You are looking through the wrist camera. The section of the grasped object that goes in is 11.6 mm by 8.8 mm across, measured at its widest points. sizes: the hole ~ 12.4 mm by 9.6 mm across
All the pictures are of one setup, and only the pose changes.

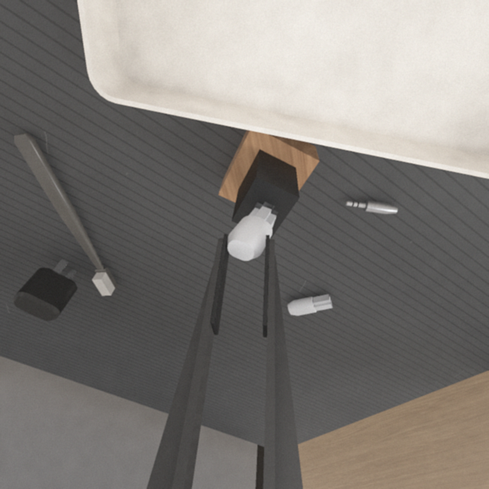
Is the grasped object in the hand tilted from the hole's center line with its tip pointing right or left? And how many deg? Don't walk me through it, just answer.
Right, 13°
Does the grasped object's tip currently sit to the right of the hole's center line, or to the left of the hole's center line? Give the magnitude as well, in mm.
Left, 0.1 mm
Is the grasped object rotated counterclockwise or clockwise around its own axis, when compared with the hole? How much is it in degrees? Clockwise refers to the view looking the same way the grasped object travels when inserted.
Counterclockwise, 13°
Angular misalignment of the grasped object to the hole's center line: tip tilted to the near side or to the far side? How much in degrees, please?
Far side, 12°
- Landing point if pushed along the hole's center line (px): (264, 212)
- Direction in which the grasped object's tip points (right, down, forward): [0.30, -0.41, 0.86]

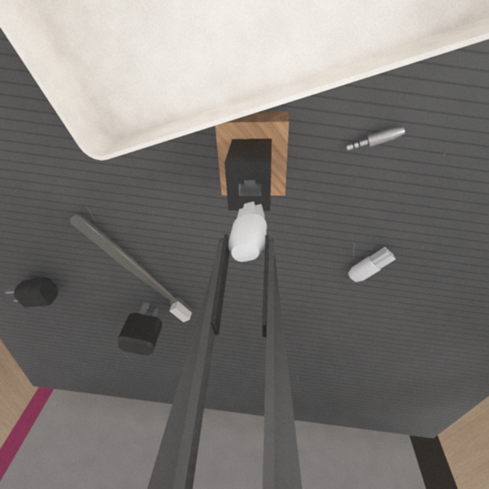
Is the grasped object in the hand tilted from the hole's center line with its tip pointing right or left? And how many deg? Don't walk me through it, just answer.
Right, 1°
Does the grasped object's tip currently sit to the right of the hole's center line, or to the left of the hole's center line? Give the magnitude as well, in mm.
Right, 2.5 mm
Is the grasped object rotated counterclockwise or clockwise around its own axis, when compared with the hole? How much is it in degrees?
Counterclockwise, 15°
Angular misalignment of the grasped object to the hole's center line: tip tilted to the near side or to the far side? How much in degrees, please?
Far side, 8°
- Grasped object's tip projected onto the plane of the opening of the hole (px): (253, 195)
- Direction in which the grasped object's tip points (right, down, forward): [0.09, -0.50, 0.86]

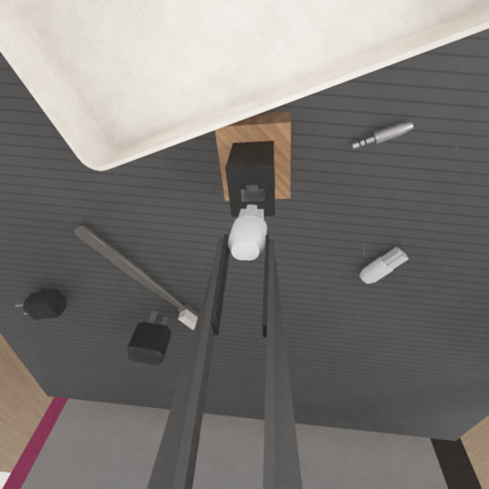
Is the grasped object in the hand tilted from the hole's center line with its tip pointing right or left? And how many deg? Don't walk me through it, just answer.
Right, 2°
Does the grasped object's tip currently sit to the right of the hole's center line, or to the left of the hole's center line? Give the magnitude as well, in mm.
Right, 0.9 mm
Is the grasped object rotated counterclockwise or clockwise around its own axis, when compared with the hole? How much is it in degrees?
Clockwise, 3°
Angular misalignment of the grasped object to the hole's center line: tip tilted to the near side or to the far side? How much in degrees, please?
Far side, 10°
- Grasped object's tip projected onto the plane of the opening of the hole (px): (253, 204)
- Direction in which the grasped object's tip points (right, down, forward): [0.09, -0.46, 0.88]

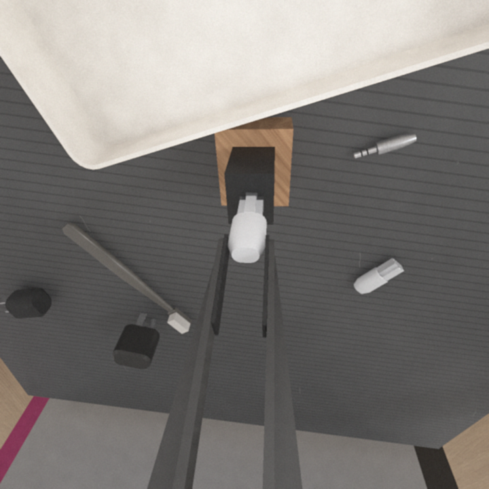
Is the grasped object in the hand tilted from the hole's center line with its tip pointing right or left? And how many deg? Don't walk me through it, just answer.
0°
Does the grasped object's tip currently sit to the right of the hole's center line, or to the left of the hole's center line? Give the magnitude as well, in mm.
0.0 mm
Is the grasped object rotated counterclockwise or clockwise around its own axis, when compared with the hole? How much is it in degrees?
0°
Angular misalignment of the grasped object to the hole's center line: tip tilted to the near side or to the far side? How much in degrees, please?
0°
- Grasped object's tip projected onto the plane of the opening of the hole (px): (251, 202)
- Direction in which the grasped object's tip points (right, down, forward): [0.08, -0.61, 0.79]
